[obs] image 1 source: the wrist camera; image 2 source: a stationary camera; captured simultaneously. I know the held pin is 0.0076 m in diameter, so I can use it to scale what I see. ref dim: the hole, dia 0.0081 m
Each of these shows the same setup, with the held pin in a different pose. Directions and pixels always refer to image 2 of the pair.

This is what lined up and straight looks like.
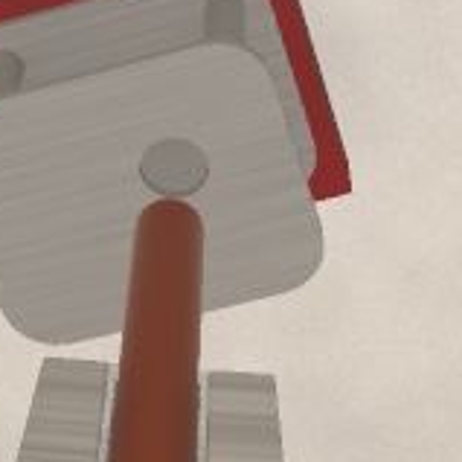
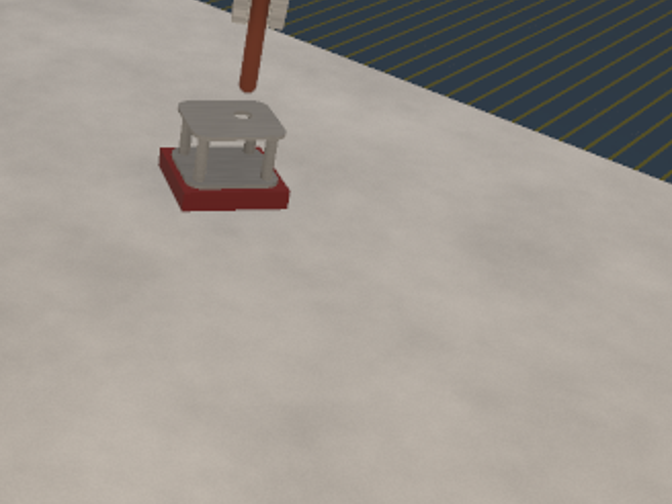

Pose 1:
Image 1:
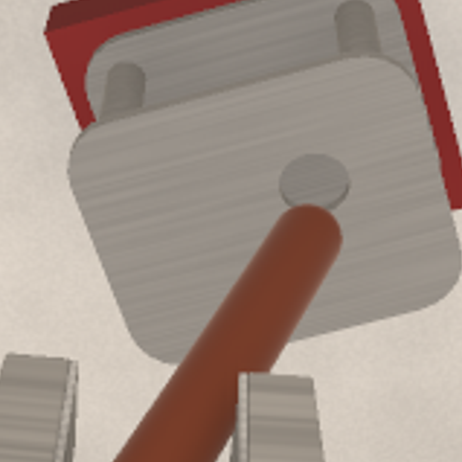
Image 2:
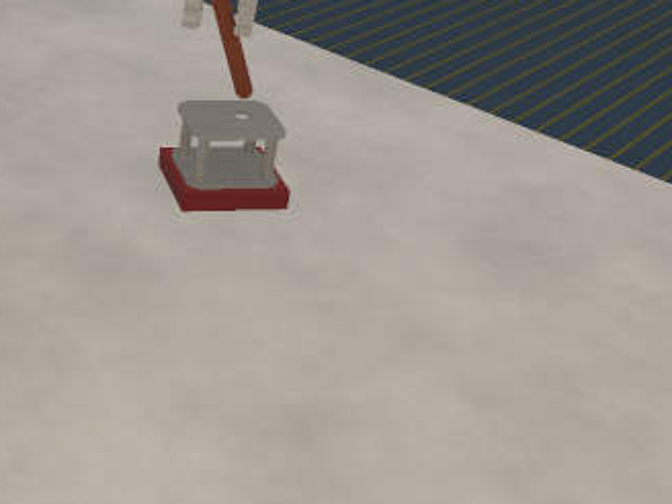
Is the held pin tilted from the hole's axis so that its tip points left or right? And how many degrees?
right, 20.8 degrees
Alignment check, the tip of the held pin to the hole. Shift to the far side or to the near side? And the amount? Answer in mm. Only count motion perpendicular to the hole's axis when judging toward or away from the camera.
0 mm
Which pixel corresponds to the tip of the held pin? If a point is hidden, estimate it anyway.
[245, 97]
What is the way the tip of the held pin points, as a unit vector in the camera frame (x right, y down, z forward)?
[0.28, 0.88, 0.38]

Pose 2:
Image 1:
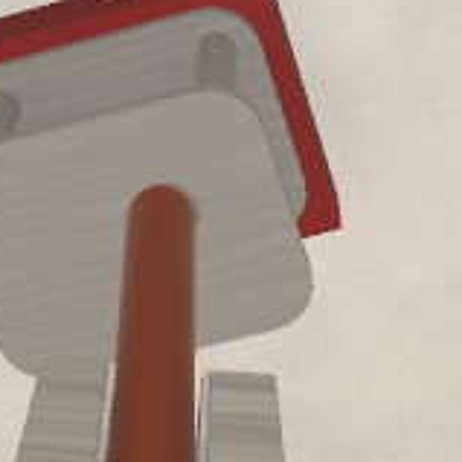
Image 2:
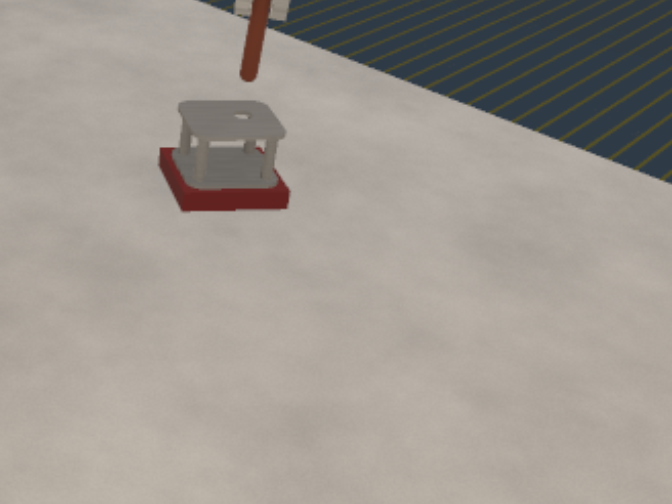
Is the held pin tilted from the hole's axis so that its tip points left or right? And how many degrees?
left, 1.3 degrees
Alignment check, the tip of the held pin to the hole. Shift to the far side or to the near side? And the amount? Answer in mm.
near side, 9 mm
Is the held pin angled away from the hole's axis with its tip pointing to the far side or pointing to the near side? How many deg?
far side, 3.2 degrees
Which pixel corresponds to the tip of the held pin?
[247, 81]
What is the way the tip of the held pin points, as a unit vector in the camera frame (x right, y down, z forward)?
[-0.09, 0.88, 0.46]

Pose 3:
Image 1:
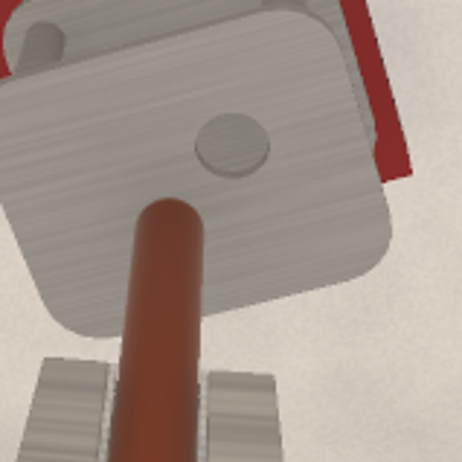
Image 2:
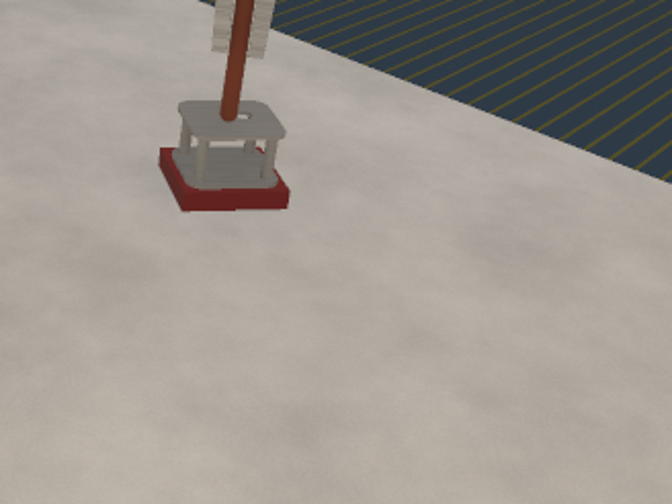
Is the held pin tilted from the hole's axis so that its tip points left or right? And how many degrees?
0.0 degrees
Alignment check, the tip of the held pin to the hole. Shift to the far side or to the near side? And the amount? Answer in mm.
far side, 9 mm
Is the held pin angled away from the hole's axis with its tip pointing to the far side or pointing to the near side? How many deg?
0.0 degrees
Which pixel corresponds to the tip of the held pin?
[227, 121]
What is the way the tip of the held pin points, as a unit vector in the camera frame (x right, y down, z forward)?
[-0.08, 0.91, 0.41]
